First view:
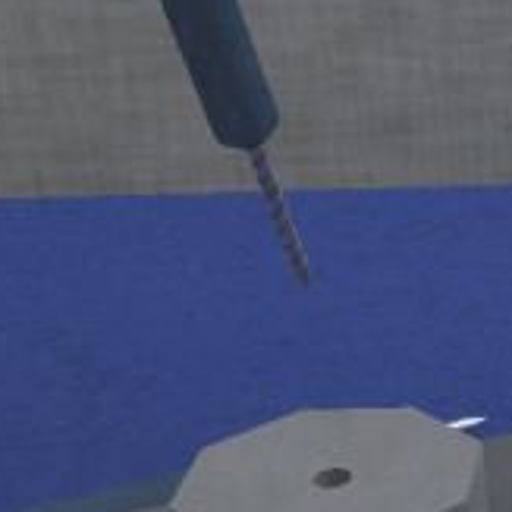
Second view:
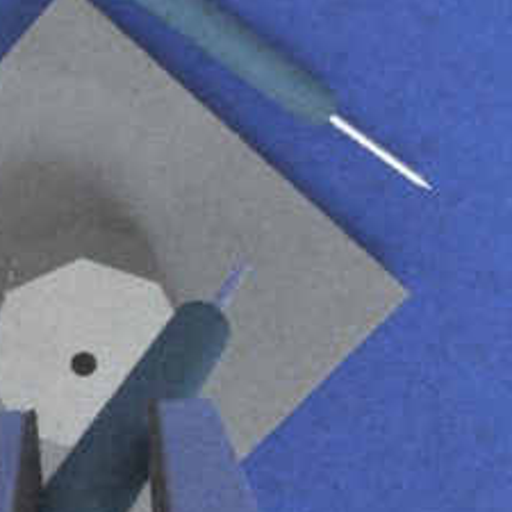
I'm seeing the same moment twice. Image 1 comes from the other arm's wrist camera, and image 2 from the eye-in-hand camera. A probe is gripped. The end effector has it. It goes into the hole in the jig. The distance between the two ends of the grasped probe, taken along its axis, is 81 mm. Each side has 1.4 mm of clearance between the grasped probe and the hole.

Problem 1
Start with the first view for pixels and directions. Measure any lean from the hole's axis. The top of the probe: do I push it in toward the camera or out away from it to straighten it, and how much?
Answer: Out away from the camera, 19 degrees
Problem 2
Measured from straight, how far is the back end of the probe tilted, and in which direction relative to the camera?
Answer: 19°, toward the camera
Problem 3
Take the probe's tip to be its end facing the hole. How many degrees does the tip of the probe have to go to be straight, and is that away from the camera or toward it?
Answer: 19°, toward the camera
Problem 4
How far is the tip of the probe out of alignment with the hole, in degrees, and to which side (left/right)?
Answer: 11 degrees, right
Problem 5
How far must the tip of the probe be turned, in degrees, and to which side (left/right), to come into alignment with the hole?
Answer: 11 degrees, left
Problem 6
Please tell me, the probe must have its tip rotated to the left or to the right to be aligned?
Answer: To the left.
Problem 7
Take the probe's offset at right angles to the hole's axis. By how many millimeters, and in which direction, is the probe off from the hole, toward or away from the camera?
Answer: 37.9 mm away from the camera
